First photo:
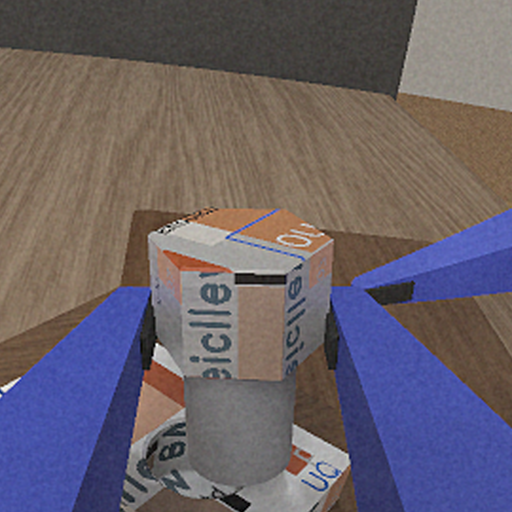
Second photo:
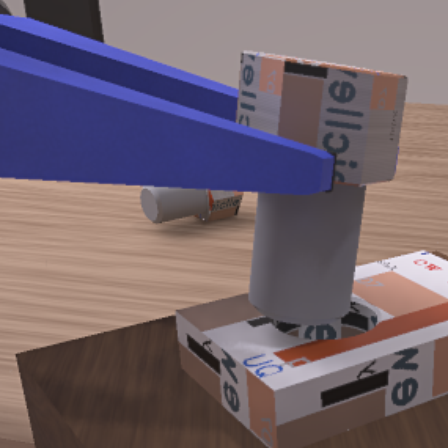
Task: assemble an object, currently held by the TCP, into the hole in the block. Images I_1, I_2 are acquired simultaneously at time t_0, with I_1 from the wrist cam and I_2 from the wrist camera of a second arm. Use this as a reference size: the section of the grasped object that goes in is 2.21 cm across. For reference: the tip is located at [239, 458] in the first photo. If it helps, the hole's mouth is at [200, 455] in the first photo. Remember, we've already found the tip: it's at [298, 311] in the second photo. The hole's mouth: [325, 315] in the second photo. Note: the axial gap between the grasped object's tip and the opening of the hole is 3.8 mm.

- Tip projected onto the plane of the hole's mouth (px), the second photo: [299, 327]
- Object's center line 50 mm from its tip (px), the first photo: [239, 244]
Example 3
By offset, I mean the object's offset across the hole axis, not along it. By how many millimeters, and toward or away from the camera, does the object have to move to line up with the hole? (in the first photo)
2.0 mm away from the camera.
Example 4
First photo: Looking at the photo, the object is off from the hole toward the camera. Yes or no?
Yes
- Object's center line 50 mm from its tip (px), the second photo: [325, 72]
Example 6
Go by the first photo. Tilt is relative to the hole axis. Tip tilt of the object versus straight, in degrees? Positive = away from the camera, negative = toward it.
-4°
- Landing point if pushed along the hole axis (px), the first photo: [236, 469]
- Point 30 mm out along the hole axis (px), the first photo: [220, 350]
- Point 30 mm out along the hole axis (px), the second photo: [322, 186]
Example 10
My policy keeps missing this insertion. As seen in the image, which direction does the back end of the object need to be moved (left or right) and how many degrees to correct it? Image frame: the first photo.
Right, 10 degrees
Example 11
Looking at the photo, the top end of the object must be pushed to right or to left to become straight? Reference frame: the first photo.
right
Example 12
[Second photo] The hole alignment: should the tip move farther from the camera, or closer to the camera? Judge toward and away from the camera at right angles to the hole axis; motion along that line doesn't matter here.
Farther
